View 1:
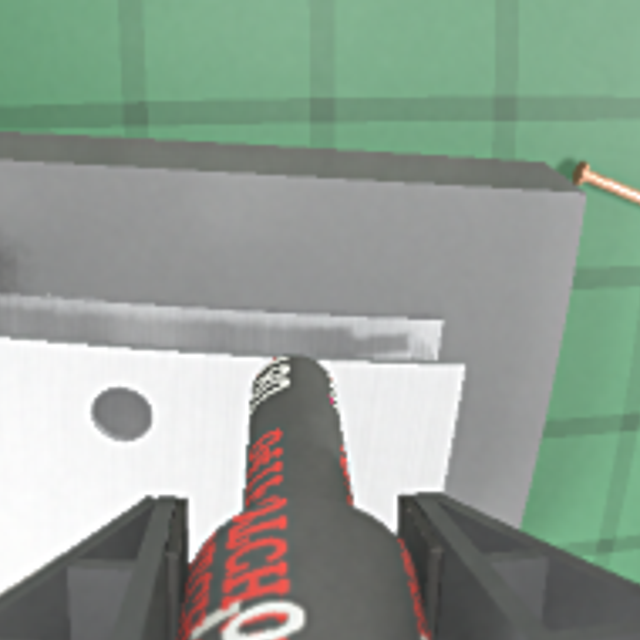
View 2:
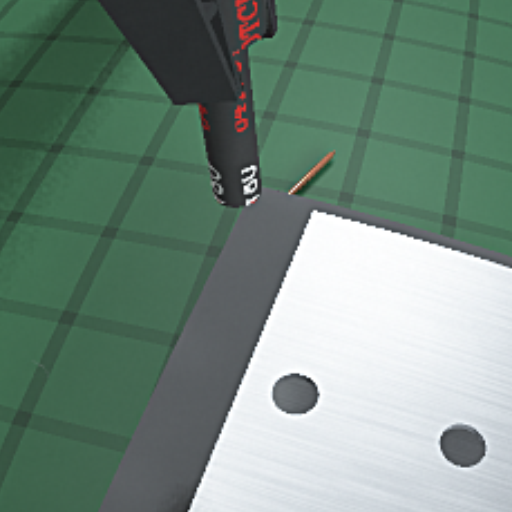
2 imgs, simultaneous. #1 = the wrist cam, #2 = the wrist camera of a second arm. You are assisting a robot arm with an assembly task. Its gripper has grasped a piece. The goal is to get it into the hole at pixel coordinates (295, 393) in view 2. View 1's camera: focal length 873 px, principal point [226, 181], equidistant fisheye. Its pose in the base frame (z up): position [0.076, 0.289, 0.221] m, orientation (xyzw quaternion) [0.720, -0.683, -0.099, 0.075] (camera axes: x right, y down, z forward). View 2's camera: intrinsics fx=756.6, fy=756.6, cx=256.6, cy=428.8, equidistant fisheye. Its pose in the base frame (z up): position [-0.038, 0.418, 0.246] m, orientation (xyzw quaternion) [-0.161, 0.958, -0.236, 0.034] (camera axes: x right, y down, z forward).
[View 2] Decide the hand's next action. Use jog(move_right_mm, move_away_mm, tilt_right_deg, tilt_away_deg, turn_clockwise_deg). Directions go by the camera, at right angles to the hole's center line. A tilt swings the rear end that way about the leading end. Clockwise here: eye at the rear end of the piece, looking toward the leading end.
jog(17.9, -39.2, 5, 0, 0)
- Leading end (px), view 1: [293, 394]
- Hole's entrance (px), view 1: [121, 414]
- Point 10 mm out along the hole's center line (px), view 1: [114, 439]
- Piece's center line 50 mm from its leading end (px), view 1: [300, 584]
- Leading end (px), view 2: [237, 190]
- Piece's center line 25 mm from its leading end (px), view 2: [227, 118]
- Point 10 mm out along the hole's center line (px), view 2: [297, 375]
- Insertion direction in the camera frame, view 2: [-0.01, 0.46, 0.89]
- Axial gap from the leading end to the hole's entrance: 39.7 mm
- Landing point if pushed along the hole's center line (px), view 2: [238, 282]
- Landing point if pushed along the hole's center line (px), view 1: [286, 298]
